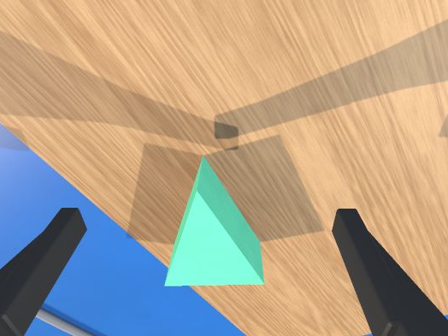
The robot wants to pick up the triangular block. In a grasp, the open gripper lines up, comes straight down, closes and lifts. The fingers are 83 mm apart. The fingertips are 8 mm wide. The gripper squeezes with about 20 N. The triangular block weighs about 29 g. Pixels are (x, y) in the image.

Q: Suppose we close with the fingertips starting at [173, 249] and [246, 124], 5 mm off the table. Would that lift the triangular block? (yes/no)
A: no
